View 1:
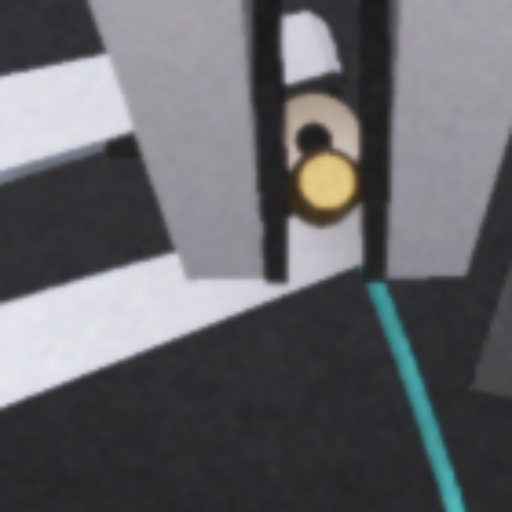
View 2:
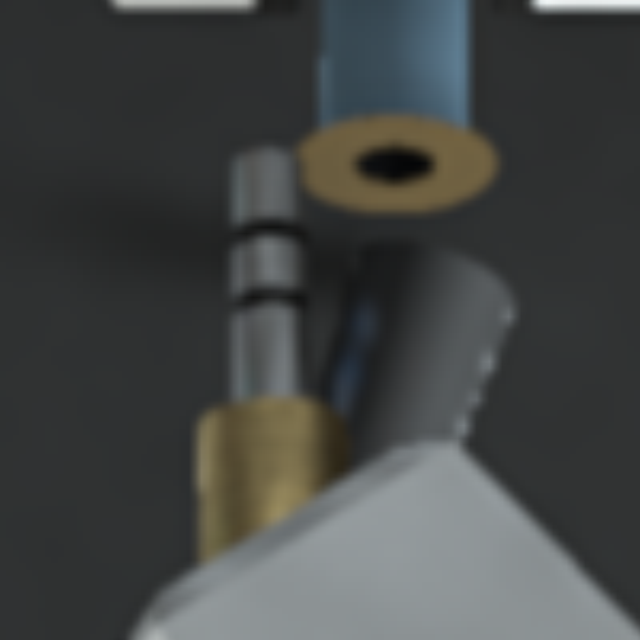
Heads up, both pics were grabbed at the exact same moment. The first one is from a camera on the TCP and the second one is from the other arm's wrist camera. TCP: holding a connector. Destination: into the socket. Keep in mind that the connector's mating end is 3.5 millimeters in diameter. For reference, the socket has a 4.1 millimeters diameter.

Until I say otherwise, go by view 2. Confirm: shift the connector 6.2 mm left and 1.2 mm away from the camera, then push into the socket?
No. That move goes the wrong way. Swing the connector's back end 2° left, pivoting on its tip. Shift the connector 6.2 mm right and 1.2 mm away from the camera. Then push it straight in.
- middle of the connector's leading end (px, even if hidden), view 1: [318, 199]
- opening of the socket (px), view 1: [313, 140]
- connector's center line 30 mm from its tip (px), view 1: [324, 186]
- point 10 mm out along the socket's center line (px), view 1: [313, 138]
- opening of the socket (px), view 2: [394, 164]
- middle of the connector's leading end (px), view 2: [267, 155]
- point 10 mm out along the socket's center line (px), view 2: [394, 351]
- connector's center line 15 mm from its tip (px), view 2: [273, 445]
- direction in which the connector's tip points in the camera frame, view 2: [-0.04, -0.87, 0.50]
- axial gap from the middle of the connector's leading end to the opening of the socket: 0.2 mm
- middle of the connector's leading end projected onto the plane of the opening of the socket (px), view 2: [267, 151]
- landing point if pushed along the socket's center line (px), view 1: [318, 199]

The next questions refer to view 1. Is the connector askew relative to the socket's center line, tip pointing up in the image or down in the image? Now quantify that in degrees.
down, 3°
